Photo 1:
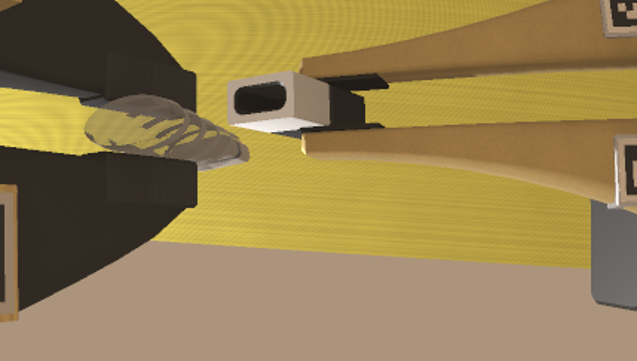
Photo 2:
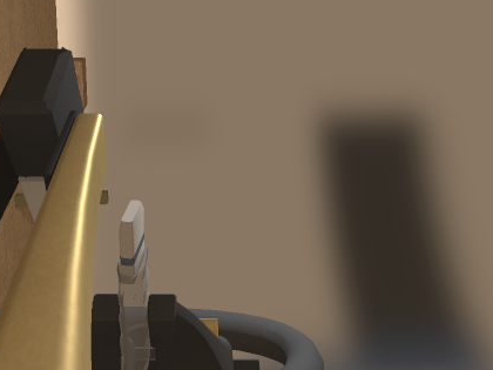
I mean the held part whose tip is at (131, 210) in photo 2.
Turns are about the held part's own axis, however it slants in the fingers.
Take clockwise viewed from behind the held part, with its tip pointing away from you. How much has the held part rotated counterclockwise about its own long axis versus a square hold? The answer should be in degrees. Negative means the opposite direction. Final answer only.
9.5

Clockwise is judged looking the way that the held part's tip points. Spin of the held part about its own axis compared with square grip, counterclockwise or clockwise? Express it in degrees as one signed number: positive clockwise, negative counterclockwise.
-9.5

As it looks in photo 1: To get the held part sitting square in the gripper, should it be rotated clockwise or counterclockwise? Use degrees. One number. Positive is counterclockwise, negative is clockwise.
-9.5

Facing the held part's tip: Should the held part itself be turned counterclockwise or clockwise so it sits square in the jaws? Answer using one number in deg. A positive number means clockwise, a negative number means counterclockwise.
-9.5

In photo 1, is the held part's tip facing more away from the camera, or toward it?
Away
